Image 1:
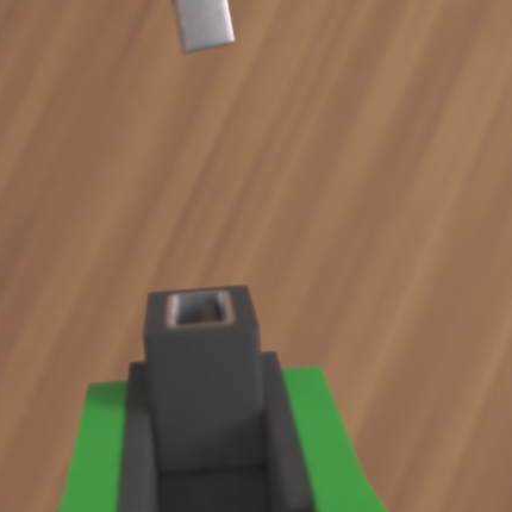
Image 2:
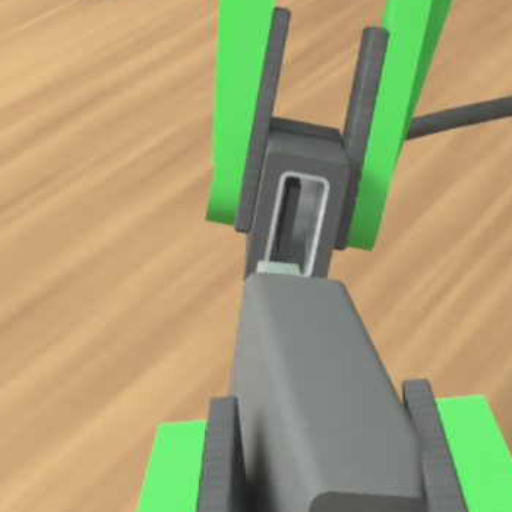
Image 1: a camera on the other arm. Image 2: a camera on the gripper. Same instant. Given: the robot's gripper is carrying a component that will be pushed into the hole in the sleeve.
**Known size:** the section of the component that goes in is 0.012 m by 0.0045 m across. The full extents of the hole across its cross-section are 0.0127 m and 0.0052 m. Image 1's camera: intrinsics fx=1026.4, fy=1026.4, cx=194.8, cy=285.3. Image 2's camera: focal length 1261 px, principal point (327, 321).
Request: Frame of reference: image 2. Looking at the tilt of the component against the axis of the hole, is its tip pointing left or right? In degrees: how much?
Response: 7° left
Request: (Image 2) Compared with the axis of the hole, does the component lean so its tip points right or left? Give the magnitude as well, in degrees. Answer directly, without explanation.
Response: 7° left
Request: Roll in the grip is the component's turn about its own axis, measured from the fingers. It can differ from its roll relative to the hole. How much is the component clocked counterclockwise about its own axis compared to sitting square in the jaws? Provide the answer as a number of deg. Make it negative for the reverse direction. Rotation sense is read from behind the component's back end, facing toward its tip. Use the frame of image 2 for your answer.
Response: -14
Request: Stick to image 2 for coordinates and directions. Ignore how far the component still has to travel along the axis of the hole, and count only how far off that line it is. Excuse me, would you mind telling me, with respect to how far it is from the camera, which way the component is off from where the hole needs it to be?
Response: Too far from the camera
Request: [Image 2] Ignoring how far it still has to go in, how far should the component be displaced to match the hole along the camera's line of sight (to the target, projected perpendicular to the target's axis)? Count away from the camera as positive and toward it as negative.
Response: -2.8 mm
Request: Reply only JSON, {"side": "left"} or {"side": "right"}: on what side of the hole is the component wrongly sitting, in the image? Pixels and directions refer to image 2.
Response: {"side": "left"}
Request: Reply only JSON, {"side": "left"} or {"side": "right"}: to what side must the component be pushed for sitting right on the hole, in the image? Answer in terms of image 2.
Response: {"side": "right"}
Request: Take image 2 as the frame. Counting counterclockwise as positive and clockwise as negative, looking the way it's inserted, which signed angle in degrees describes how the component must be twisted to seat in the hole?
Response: -3°
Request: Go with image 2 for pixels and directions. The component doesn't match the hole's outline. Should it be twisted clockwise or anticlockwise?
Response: clockwise
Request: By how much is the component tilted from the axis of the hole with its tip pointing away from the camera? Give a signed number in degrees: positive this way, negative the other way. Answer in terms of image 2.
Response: -2
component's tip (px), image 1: (206, 49)
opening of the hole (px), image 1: (199, 308)
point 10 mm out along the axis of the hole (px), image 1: (191, 208)
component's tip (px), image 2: (270, 312)
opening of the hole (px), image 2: (296, 226)
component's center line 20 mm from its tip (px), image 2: (294, 389)
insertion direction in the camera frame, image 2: [-0.04, -0.35, 0.94]
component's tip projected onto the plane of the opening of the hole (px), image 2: (270, 247)
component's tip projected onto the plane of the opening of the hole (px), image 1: (224, 298)
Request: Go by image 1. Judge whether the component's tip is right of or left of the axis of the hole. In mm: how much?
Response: 2.6 mm right
